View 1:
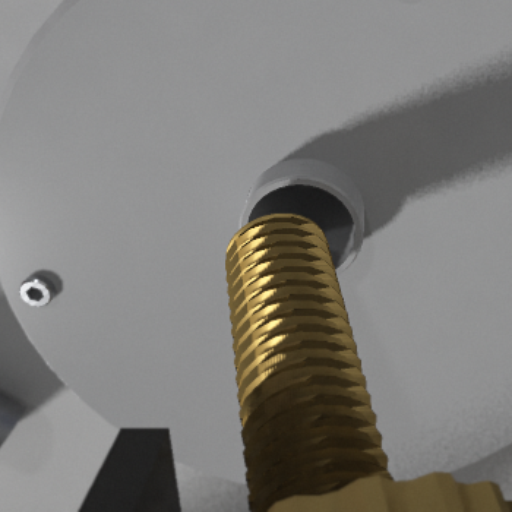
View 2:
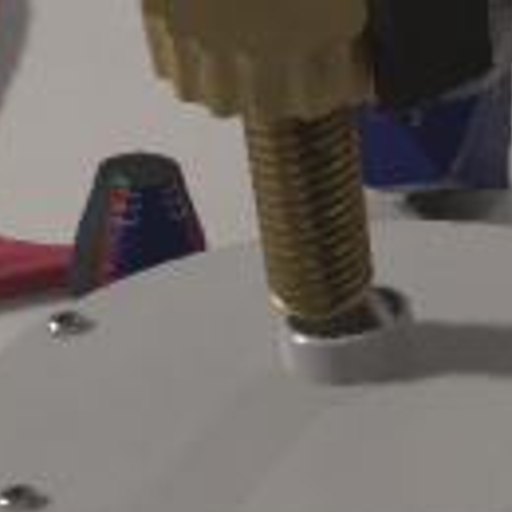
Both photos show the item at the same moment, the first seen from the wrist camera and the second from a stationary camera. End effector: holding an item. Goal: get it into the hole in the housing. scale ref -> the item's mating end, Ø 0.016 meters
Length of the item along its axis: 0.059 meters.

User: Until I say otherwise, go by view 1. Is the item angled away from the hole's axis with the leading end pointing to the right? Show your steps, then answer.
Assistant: Leading end at (277, 250)
30 mm back along its center line: (309, 423)
If it were straight, that would be at (240, 389)
The difference has a component of 75.7 px to the right
At about 8.79 px/mm, that's 75.7 / 8.79 = 8.6 mm
Its tail end leans asin(8.6 / 30) = 17° that way, so its leading end points to the left
Answer: no

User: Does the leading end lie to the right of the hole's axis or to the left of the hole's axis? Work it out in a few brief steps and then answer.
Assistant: Leading end at (277, 250), hole at (301, 233)
Gap along the axis ≈ 3.9 mm
Pushed straight in, it lands at (280, 237)
Its miss has a component of 19.5 px to the left
Scale that way ≈ 6.34 px/mm
Offset = 19.5 / 6.34 = 3.1 mm
Answer: left

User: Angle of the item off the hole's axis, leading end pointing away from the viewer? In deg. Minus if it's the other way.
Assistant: -9
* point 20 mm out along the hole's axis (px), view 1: (285, 308)
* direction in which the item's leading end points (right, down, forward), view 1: [-0.26, -0.57, 0.78]
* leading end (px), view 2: (321, 285)
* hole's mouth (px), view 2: (344, 311)
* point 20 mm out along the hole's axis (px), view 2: (328, 184)
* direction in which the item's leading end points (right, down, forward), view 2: [0.14, 0.56, 0.82]
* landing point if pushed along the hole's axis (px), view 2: (324, 309)

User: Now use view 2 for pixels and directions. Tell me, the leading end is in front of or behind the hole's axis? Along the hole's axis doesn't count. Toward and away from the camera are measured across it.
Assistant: behind

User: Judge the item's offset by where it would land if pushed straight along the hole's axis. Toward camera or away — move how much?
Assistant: 1.9 mm toward the camera.
